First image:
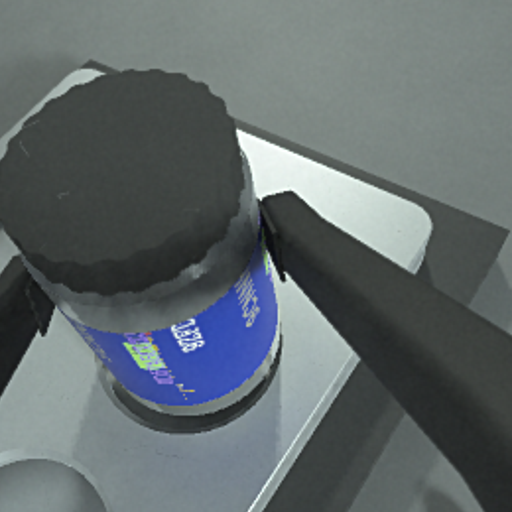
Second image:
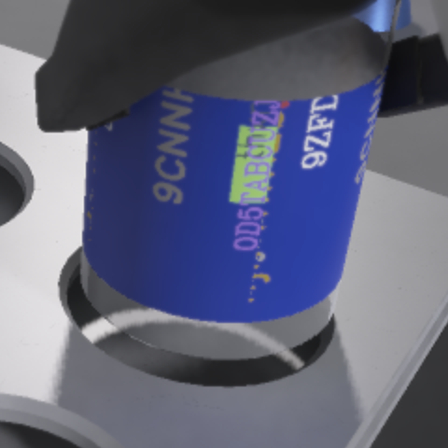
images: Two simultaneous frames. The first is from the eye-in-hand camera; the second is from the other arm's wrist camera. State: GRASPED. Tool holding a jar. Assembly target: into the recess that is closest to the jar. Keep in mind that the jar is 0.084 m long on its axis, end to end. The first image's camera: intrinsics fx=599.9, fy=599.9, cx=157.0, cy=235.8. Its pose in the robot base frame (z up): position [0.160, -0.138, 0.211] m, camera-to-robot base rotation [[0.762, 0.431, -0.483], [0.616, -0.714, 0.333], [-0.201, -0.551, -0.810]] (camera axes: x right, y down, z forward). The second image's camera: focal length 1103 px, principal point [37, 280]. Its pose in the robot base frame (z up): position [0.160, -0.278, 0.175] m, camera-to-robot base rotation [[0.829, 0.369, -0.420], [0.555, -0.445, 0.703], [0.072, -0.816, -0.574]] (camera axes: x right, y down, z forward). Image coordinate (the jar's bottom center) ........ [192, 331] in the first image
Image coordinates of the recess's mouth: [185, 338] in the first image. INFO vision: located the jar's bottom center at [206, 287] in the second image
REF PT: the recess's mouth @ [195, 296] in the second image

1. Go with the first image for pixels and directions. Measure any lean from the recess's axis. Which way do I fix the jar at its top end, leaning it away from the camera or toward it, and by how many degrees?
Toward the camera, 1.6°
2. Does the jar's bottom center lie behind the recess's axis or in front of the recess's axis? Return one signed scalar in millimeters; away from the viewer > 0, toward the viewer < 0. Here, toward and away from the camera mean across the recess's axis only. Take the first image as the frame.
+0.7
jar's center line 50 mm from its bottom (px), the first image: [151, 245]
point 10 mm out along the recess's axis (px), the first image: [180, 324]
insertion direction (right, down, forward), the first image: [0.20, 0.55, 0.81]
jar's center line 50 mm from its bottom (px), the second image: [234, 74]
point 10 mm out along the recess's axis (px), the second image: [203, 258]
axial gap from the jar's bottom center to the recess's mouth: 1.4 mm
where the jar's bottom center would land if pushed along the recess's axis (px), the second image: [205, 292]
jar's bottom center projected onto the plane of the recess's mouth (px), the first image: [193, 333]
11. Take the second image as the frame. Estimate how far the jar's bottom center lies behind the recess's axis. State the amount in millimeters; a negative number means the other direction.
+2.2
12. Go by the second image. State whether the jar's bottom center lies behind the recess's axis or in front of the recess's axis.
behind
